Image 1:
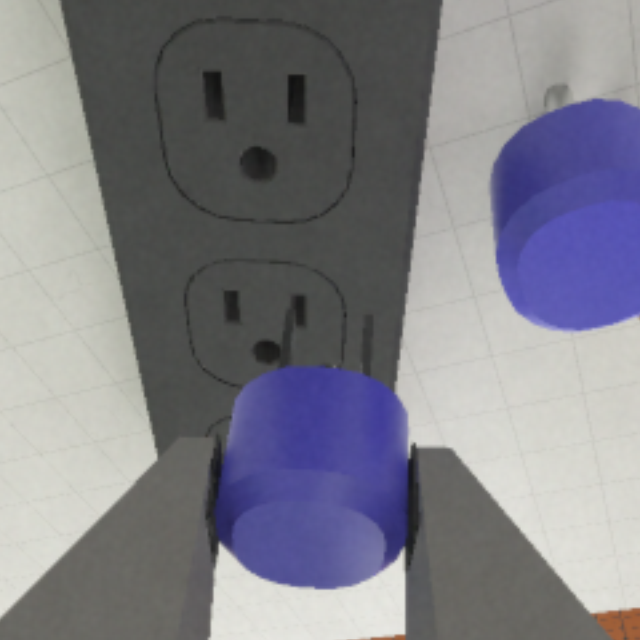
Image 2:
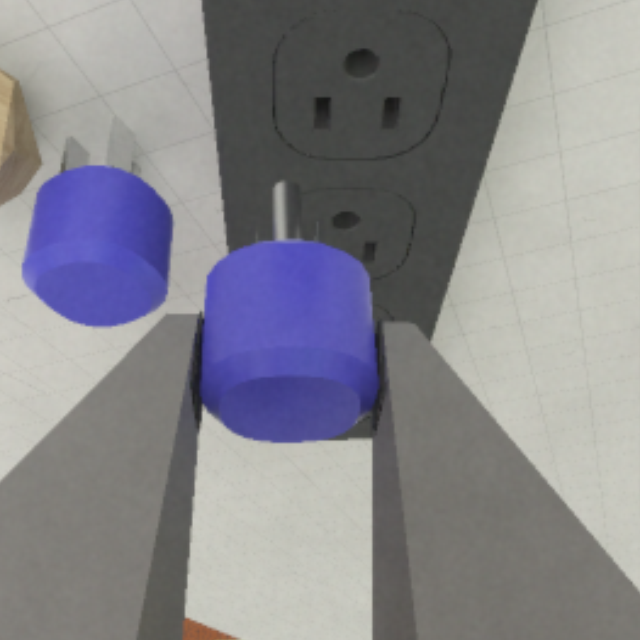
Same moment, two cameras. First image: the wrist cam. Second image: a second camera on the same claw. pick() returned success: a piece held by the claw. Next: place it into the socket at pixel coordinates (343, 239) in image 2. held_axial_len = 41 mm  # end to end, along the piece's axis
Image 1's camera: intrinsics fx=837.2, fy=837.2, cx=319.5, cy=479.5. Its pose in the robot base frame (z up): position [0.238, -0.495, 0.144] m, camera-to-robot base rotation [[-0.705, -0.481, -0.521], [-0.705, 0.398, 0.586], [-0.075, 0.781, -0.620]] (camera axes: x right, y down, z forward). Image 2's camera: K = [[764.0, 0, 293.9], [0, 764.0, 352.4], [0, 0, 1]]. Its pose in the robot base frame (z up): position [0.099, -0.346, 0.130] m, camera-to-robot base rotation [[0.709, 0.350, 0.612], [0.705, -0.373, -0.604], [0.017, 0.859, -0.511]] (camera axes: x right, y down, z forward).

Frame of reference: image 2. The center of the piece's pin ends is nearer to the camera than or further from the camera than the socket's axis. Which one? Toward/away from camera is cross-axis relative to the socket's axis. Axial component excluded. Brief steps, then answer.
Image 2: tip at x=286, y=211, socket at x=343, y=239
Image 1: tip at x=328, y=347, socket at x=256, y=130
Let g be the gap along the axis, d the offset away from image 2's camera, and s the offset to the right in image 2
s ≈ -11.2 mm
In image 2 it looks -5.7 mm out along the axis: 0.78 g + 0.63 d + 0.03 s = -5.7
In image 1 it looks 29.7 mm out along the axis: 0.5 g - 0.82 d + 0.28 s = 29.7
Solving: g = 17.1 mm, d = -29.6 mm
So: nearer
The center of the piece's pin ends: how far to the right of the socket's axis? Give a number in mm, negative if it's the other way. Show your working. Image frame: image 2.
Tip at x=286, y=211, socket at x=343, y=239
Gap along the axis ≈ 17.0 mm
Pushed straight in, it lands at x=285, y=143
Its miss has a component of 53.7 px to the left
Scale that way ≈ 4.79 px/mm
Offset = 53.7 / 4.79 = 11.2 mm
So: -11.2
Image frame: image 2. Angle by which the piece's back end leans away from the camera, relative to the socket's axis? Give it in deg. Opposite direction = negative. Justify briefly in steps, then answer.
Tip at x=286, y=211
30 mm back along its center line: x=288, y=352
If it were straight, that would be at x=288, y=353
The difference has a component of 1.5 px nearer to the camera
At about 3.19 px/mm, that's 1.5 / 3.19 = 0.5 mm
Its back end leans asin(0.5 / 30) = 1° that way, so its tip points further from the camera
So: -1
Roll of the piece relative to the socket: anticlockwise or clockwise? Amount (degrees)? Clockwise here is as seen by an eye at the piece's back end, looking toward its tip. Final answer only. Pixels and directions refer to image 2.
clockwise, 1°
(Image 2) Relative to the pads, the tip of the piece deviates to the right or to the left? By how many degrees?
left, 3°
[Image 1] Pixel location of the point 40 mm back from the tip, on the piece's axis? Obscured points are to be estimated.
x=308, y=543
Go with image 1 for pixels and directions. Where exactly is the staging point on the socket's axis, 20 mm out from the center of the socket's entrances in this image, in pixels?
x=239, y=204
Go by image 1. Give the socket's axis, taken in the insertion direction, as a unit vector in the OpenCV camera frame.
[0.07, -0.78, 0.62]
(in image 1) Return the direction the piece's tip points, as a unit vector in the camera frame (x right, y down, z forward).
[0.08, -0.79, 0.61]
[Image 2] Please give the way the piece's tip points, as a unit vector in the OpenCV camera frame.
[-0.02, -0.85, 0.52]
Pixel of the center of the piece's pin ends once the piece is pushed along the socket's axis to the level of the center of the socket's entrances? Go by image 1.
x=334, y=284
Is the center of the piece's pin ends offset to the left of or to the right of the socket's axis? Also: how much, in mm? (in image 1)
right, 17.0 mm
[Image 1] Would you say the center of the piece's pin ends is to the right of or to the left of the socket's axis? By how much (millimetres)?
right, 17.0 mm
